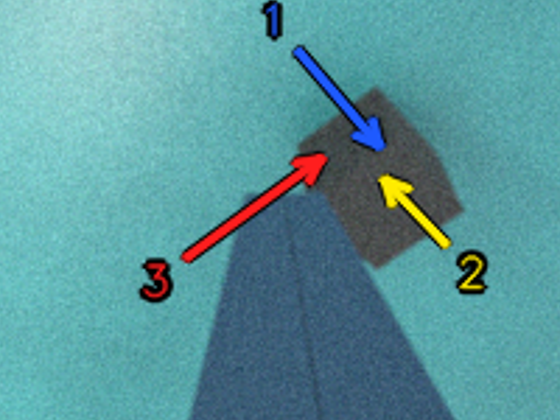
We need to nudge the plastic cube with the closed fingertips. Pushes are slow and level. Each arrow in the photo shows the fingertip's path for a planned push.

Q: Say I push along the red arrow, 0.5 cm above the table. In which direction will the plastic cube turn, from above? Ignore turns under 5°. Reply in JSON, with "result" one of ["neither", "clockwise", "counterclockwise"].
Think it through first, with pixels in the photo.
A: The push goes from (186, 257) to (320, 158).
In the photo, it goes mostly right.
The center of mass is at (375, 176). Projected to the push's height, it's at (369, 157).
The push's line passes above the center of mass.
Pushing right, above the center of mass, turns it clockwise.
Answer: {"result": "clockwise"}
